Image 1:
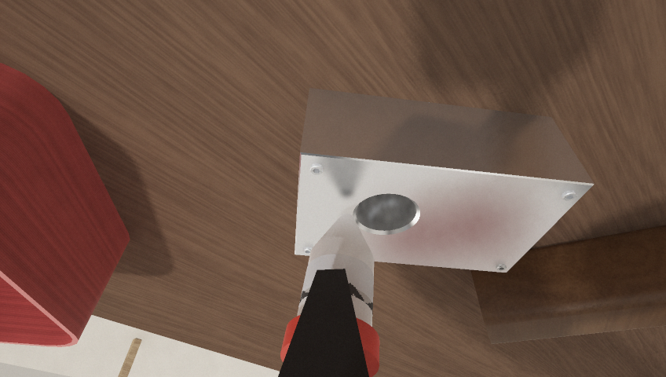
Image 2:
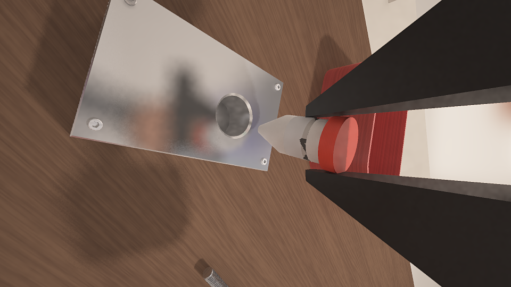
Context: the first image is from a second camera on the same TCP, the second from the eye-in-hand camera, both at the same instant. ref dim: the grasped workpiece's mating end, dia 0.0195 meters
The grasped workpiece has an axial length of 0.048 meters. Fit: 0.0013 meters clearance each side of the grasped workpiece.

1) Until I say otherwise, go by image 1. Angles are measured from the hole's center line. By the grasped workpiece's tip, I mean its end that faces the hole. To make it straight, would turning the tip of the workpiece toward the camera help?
Yes

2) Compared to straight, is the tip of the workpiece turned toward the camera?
No

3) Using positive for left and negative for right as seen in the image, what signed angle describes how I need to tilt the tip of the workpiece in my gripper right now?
4°

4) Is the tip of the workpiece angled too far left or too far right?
Too far right

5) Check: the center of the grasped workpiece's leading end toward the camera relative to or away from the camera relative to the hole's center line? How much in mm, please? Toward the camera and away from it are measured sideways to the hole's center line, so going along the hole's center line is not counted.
6.5 mm toward

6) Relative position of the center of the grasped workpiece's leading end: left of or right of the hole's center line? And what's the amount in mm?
13.8 mm left

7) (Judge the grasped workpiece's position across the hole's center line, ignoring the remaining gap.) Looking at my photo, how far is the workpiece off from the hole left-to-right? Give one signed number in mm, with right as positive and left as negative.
-13.8 mm
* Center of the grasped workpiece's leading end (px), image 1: x=346, y=218
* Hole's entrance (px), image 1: x=386, y=215
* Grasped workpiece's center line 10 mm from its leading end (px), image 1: x=344, y=240
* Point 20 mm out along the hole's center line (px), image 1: x=390, y=264
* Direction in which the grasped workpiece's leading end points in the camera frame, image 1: [0.11, -0.64, 0.76]
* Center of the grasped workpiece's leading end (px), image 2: x=260, y=129
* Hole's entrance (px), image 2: x=235, y=116
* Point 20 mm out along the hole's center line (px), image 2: x=260, y=113
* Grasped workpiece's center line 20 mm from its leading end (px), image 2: x=289, y=135
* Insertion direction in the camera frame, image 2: [-0.67, -0.05, 0.75]
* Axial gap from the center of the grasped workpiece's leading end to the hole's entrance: 5.6 mm
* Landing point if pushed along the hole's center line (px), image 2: x=254, y=129
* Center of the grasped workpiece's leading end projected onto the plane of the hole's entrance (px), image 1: x=347, y=205

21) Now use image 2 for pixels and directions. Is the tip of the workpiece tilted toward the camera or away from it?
toward

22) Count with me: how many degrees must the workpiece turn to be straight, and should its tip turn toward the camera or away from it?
3 degrees, away from the camera.
